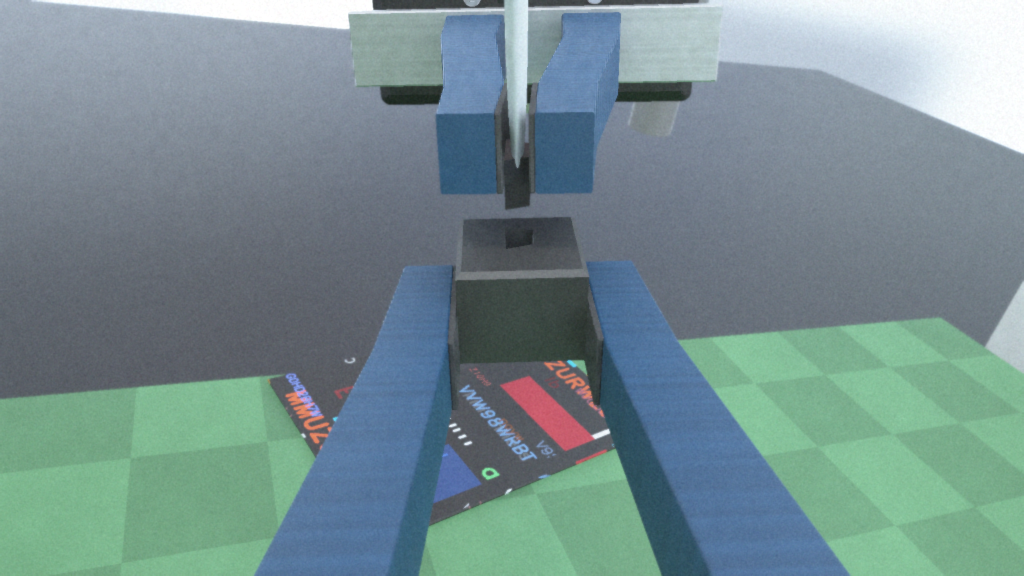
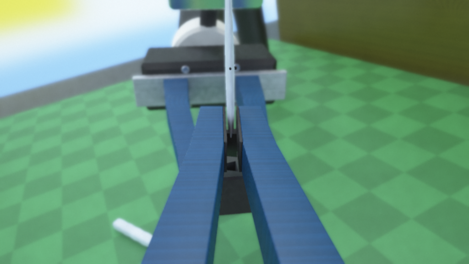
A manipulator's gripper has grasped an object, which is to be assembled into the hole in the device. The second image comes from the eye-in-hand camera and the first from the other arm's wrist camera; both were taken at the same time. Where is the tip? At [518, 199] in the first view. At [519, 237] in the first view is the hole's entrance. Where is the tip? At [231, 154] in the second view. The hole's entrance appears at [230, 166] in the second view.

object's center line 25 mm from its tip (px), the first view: [516, 39]
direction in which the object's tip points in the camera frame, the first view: [0.01, 0.78, 0.63]
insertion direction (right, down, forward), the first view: [0.01, 0.85, 0.52]
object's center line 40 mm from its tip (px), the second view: [229, 38]
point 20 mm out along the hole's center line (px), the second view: [230, 116]
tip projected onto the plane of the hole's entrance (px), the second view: [231, 168]
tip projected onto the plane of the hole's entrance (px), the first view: [518, 233]

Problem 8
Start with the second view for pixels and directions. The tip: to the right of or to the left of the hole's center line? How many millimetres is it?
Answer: right, 0.3 mm

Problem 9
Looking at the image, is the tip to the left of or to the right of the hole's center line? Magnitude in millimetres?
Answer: right, 0.3 mm

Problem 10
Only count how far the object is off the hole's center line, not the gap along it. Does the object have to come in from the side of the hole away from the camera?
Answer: No

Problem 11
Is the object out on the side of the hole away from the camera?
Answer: No

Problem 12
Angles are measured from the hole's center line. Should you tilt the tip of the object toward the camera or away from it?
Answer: away

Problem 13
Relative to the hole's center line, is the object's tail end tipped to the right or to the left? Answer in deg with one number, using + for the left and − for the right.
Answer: 0

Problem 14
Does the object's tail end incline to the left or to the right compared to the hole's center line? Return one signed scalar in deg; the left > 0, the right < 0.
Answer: 0

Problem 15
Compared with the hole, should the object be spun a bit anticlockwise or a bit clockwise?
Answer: anticlockwise

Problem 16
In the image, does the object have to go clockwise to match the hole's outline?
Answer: No.
